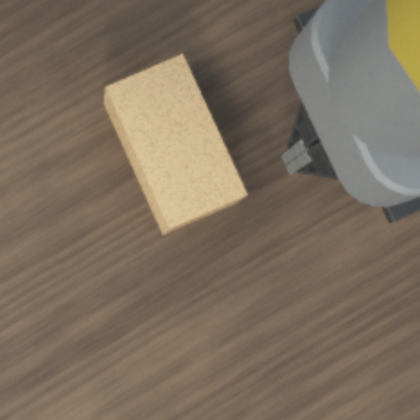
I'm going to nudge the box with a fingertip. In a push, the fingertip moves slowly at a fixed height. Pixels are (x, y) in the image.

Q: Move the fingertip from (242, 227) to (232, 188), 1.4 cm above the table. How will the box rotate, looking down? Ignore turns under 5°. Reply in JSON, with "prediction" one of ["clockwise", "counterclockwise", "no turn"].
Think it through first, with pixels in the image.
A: In the image, it goes mostly up.
The center of mass is at (172, 147).
The push's line passes right of the center of mass.
Pushing up, right of the center of mass, turns it counterclockwise.
Answer: {"prediction": "counterclockwise"}
